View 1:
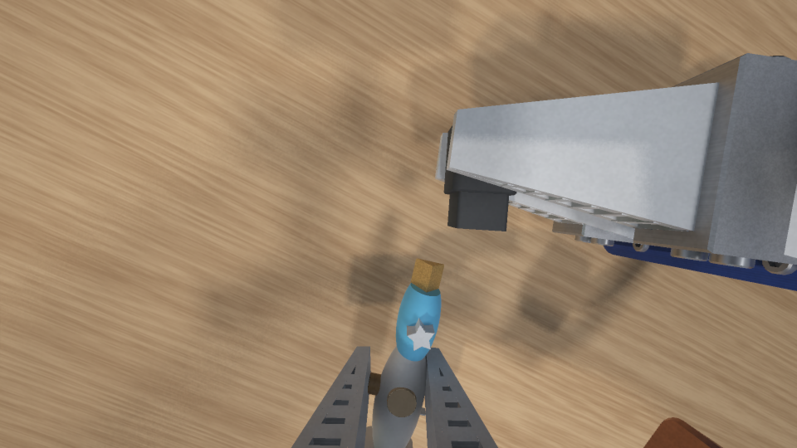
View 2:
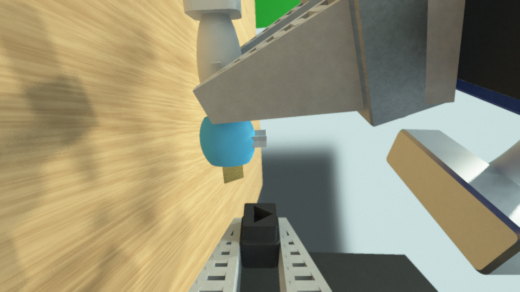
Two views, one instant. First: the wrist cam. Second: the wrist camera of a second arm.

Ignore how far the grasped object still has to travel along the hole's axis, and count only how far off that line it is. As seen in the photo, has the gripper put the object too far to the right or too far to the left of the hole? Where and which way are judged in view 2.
It has put it too far to the left.
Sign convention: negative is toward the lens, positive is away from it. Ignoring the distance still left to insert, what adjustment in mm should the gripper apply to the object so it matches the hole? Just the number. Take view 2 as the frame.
-9.3
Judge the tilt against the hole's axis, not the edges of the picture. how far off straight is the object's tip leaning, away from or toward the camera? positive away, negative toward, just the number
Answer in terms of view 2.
-9°
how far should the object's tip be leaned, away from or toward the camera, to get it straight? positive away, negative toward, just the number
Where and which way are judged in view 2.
+9°
